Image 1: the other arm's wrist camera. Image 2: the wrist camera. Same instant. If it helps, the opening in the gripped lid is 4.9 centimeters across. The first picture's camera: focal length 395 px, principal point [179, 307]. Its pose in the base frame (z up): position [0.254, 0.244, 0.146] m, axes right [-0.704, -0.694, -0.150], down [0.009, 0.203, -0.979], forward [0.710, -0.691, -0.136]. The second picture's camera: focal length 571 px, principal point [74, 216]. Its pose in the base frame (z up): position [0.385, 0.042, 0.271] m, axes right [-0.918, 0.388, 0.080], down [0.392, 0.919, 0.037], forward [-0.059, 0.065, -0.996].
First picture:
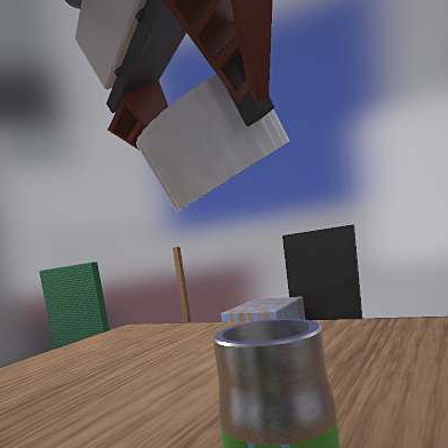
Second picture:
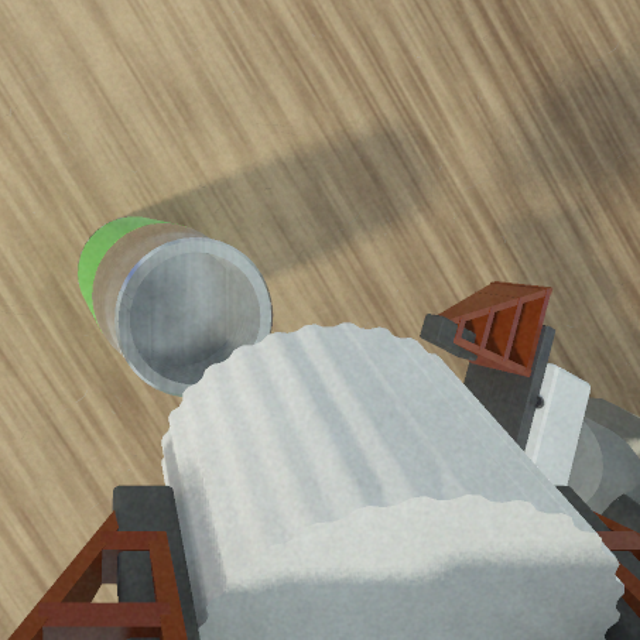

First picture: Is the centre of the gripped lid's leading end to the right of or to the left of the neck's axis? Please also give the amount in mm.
6.5 mm left
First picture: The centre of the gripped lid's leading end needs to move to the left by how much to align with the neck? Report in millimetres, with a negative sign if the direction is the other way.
-6.5
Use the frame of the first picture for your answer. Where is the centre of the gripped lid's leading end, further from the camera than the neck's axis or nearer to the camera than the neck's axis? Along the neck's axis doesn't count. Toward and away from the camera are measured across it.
nearer
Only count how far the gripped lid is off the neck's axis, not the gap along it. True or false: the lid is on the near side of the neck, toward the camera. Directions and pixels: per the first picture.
True
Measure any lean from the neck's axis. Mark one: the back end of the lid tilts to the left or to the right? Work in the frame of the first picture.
left
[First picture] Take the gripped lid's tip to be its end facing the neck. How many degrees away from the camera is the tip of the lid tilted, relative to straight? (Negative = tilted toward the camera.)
9.0°
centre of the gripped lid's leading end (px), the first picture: [230, 178]
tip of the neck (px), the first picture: [265, 330]
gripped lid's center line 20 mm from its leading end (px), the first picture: [206, 134]
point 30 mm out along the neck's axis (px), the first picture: [257, 264]
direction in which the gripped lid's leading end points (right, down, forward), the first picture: [0.52, 0.83, 0.20]
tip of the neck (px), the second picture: [195, 318]
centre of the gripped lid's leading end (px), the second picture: [309, 445]
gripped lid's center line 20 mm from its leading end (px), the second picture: [360, 551]
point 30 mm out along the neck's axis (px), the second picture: [231, 345]
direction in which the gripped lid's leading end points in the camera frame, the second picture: [0.00, -0.42, 0.91]
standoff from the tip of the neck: 67.7 mm
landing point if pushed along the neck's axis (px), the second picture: [198, 346]
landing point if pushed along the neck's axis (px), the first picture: [251, 334]
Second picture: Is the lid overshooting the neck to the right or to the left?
right
